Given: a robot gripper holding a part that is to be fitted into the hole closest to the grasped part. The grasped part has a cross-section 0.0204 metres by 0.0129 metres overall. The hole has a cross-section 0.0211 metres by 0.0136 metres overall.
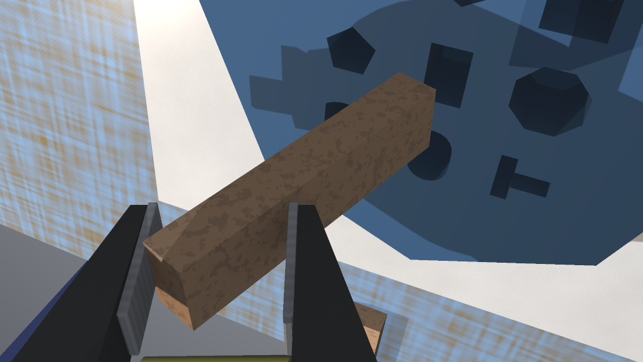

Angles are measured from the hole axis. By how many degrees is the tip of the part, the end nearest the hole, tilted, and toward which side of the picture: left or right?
20° to the right

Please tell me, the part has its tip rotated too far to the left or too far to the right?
Too far to the right.

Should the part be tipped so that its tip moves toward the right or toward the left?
Its tip should move toward the left.

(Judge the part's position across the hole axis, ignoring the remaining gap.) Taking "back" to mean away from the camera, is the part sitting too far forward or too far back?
too far forward

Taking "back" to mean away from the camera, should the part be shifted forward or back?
back

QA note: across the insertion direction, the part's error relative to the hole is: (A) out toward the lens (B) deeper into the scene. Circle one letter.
A

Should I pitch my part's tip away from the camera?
Yes.

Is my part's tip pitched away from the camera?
No.

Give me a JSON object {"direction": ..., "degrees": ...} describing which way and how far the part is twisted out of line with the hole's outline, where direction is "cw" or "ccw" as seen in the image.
{"direction": "ccw", "degrees": 3}

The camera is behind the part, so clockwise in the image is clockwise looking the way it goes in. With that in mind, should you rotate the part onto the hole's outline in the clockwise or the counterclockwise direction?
Rotate it in the clockwise direction.

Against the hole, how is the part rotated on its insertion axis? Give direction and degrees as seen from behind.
Anticlockwise 3°

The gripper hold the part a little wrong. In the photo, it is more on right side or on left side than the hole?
Left side

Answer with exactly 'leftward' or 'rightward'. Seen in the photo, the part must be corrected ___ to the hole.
rightward
